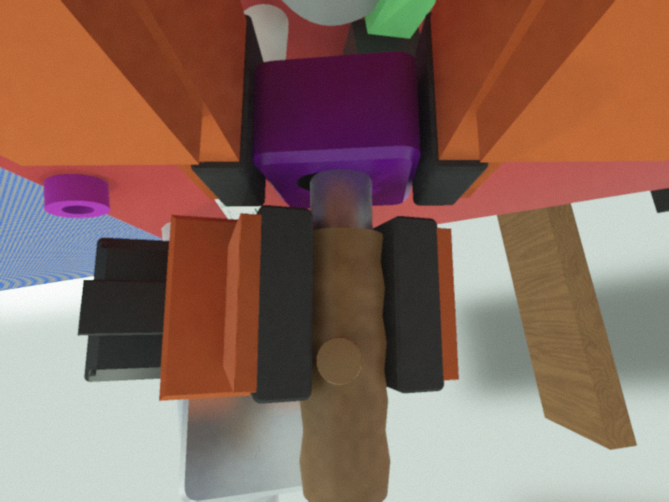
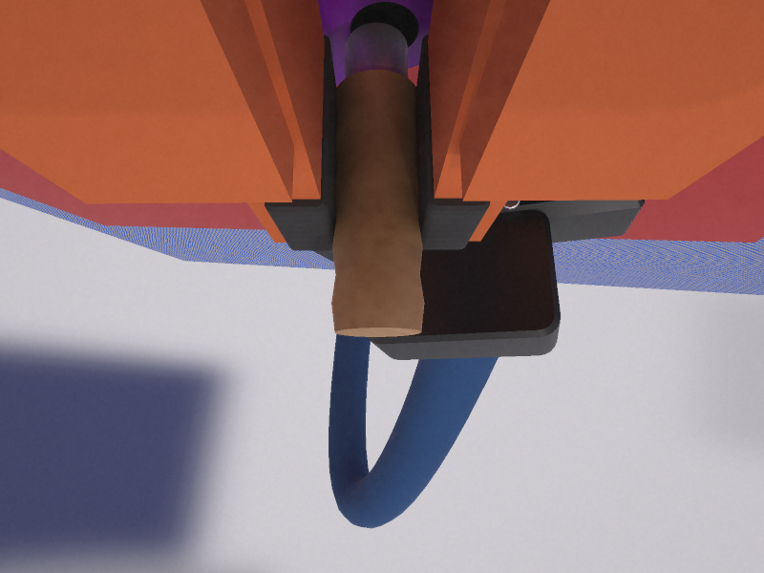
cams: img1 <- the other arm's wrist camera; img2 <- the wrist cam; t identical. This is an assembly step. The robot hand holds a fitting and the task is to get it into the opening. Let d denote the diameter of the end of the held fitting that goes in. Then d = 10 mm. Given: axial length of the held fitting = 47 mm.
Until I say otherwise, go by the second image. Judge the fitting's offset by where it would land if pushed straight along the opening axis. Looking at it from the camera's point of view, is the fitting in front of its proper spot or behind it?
behind
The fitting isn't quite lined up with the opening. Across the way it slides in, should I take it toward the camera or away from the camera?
toward
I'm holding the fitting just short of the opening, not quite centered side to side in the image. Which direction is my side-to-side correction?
Rightward.
